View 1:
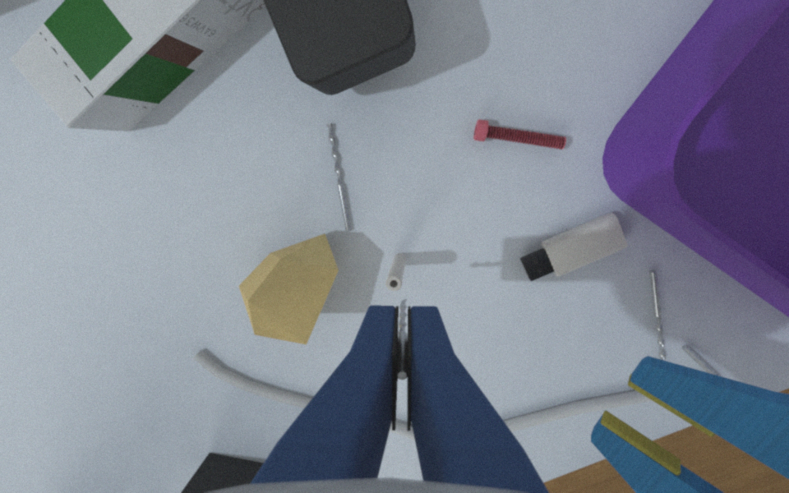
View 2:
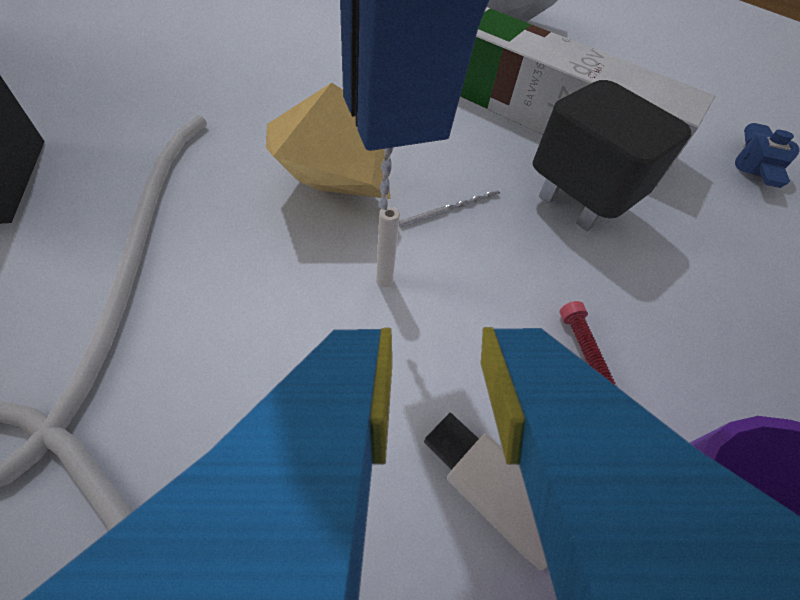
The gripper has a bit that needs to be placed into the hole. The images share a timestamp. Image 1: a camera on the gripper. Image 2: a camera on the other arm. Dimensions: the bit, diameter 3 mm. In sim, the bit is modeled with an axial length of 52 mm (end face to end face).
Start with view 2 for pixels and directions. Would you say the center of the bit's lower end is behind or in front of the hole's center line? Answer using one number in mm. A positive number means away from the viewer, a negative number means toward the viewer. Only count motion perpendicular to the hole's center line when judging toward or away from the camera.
-5.9
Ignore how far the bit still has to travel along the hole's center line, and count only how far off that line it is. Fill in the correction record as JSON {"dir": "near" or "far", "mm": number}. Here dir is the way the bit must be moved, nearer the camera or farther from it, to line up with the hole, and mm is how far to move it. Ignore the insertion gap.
{"dir": "far", "mm": 5.9}
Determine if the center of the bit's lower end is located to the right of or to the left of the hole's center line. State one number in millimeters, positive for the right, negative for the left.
-2.4
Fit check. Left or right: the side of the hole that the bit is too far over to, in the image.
Left
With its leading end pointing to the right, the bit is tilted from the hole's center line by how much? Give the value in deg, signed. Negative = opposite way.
-1
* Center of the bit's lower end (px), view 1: (403, 301)
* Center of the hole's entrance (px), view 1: (393, 283)
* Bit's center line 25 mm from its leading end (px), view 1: (403, 329)
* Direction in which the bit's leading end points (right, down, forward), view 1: [0.03, -0.25, 0.97]
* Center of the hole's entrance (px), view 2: (389, 213)
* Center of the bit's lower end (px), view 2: (382, 207)
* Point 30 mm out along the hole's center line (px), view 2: (395, 134)
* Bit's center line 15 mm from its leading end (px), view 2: (385, 170)
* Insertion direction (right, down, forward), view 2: [-0.08, 0.57, 0.82]
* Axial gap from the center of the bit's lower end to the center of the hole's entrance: 8.1 mm
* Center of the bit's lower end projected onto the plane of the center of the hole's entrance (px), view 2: (381, 225)
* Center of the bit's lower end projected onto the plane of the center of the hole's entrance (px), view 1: (404, 293)
